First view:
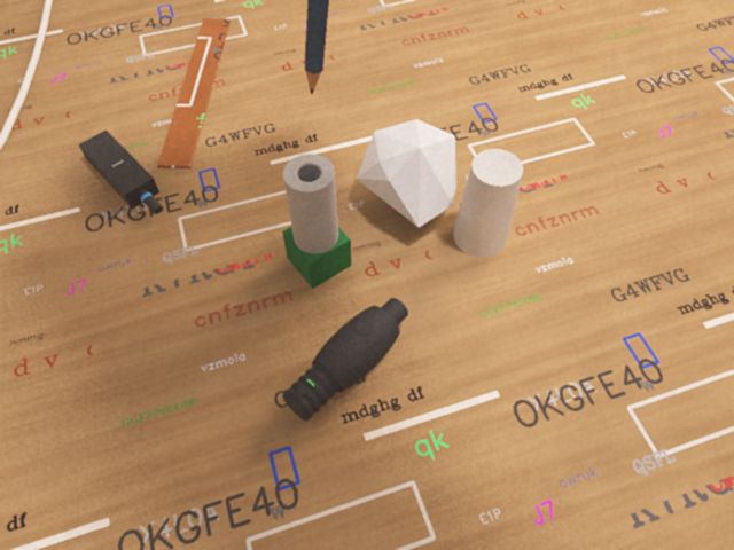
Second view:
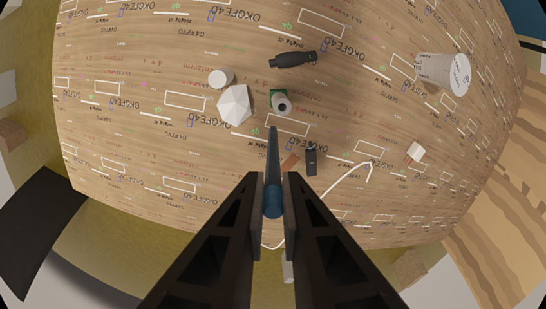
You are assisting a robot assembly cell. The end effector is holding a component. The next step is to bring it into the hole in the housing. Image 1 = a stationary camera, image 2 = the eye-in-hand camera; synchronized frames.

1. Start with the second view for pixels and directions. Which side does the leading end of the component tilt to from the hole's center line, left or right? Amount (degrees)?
Right, 1 degree
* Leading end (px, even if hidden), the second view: (273, 126)
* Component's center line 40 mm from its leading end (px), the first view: (317, 7)
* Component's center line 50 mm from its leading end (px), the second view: (273, 139)
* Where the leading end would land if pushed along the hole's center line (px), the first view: (316, 140)
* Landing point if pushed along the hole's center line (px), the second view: (271, 119)
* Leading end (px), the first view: (311, 93)
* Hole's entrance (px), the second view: (282, 107)
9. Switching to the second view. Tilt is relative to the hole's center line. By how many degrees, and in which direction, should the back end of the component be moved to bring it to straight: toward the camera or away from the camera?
9°, away from the camera
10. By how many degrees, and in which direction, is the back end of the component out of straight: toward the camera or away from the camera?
9°, toward the camera
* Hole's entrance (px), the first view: (308, 172)
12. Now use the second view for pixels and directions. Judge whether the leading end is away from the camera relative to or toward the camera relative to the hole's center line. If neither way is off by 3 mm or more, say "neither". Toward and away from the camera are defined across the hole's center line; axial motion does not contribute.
Away
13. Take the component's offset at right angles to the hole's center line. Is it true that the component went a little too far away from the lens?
Yes
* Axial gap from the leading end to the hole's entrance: 25.3 mm
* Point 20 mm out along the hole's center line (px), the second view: (284, 112)
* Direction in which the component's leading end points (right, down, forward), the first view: [-0.12, 0.49, 0.87]
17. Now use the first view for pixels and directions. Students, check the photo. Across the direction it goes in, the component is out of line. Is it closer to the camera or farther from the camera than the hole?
Farther
